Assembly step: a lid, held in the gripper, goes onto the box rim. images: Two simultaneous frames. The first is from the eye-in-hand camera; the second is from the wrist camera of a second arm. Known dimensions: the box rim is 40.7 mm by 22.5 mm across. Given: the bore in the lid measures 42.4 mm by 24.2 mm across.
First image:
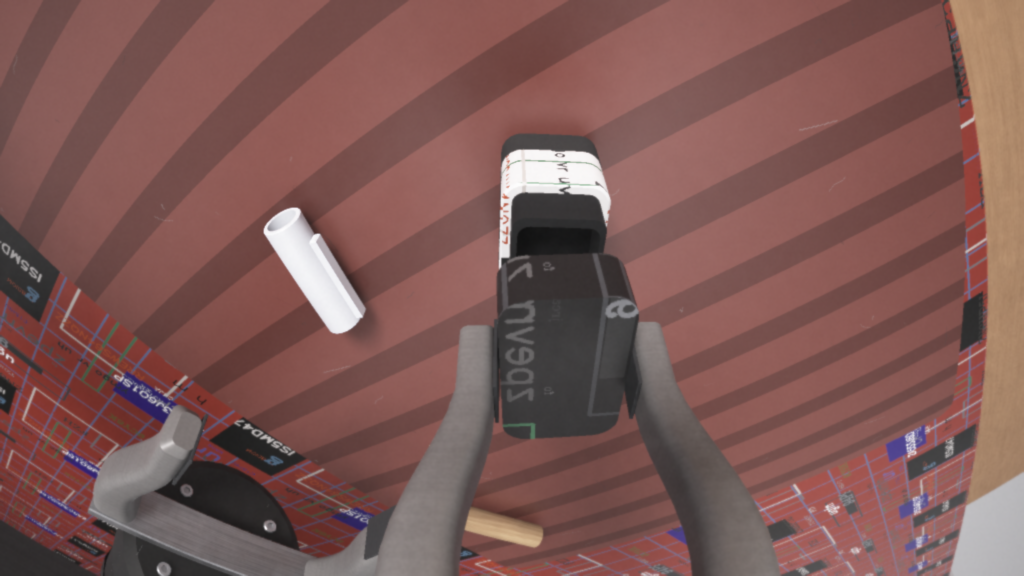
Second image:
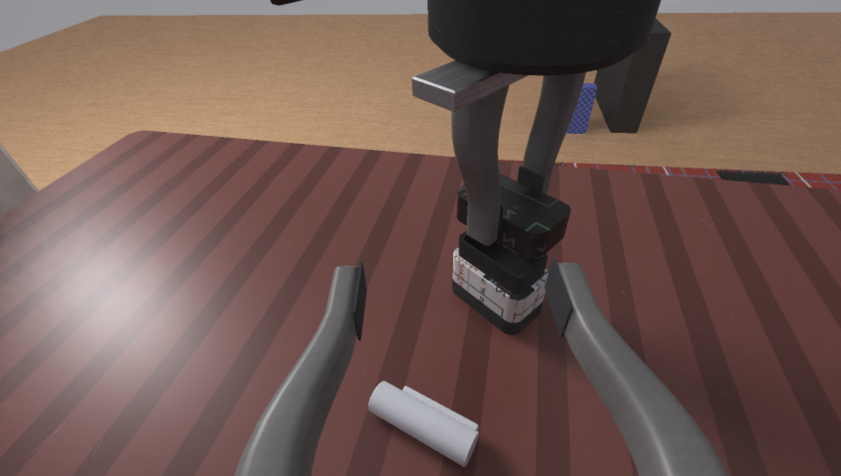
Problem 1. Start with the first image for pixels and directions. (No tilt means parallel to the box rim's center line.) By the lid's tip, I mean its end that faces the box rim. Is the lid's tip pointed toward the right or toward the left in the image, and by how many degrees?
Toward the left, 2°
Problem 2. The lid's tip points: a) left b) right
a
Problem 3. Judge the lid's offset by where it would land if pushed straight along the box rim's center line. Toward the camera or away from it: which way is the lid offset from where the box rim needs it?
Away
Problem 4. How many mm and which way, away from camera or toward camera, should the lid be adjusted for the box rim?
2 mm toward the camera.
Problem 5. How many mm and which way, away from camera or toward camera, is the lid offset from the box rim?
2 mm away from the camera.
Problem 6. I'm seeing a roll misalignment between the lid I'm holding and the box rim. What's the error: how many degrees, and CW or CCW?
3° CCW
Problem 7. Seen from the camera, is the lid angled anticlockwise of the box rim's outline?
Yes
